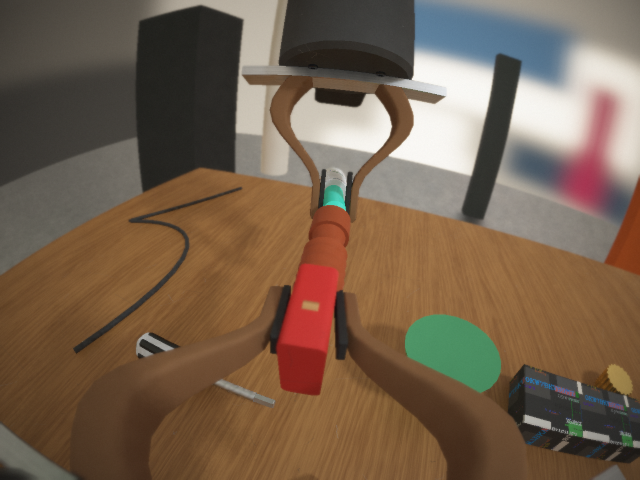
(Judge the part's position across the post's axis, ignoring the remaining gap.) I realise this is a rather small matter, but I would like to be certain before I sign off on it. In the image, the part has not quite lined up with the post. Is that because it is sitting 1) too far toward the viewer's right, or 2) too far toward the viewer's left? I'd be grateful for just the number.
2
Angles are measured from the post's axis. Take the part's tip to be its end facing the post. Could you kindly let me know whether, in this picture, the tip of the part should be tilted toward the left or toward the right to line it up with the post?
The tip should be tilted toward the left.
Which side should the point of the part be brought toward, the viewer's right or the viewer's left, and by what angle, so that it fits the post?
The viewer's left, 7°
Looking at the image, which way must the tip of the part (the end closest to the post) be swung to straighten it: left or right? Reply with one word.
left
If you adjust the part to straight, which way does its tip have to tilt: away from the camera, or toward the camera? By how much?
Away from the camera, 12 degrees
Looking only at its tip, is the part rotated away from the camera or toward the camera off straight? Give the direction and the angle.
Toward the camera, 12°
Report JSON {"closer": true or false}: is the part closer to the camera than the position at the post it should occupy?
{"closer": true}
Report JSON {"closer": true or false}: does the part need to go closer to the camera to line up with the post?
{"closer": false}
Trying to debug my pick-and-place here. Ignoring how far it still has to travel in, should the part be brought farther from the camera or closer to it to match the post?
Farther
